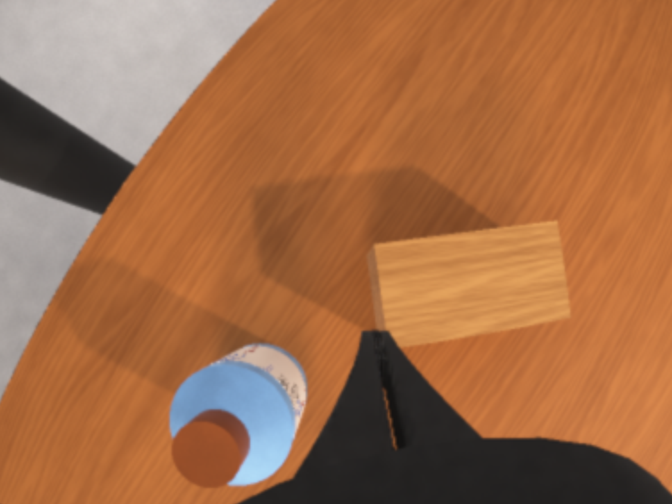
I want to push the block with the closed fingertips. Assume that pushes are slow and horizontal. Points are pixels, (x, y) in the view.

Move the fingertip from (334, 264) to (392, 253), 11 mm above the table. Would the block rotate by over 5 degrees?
Yes.
